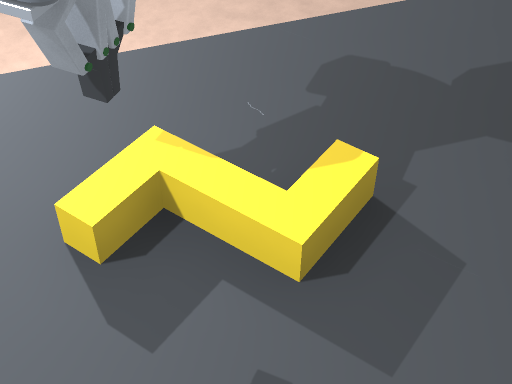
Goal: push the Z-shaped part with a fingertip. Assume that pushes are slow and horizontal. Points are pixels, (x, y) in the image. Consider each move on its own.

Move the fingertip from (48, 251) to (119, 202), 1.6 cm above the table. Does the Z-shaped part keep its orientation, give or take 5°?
No

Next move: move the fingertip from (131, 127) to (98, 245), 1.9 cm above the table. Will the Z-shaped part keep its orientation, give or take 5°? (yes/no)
no

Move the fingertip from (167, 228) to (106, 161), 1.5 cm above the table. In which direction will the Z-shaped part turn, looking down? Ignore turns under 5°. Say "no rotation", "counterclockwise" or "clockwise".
clockwise

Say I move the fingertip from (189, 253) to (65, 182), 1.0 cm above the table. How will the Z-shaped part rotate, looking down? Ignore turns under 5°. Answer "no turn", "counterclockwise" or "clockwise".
clockwise

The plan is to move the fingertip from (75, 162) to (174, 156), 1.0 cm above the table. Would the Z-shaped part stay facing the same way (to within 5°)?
No.

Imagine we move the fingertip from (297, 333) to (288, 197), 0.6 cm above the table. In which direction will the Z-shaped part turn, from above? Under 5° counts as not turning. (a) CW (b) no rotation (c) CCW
c

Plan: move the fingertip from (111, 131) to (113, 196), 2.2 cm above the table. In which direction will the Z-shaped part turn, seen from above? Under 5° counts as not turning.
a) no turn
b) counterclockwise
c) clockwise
b

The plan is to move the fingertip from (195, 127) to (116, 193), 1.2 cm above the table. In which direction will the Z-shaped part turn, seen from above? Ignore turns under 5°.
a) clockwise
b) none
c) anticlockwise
c

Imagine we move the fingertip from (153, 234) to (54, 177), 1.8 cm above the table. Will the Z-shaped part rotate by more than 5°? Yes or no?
Yes
